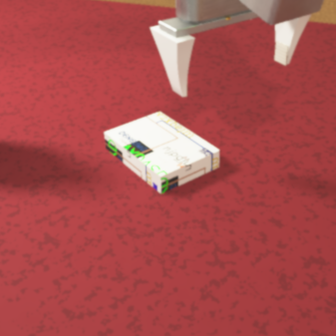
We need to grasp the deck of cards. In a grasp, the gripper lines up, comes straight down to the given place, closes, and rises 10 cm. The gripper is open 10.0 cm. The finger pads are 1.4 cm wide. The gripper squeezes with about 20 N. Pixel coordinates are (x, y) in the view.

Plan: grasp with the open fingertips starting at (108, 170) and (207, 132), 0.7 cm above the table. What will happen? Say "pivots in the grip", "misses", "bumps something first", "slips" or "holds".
holds
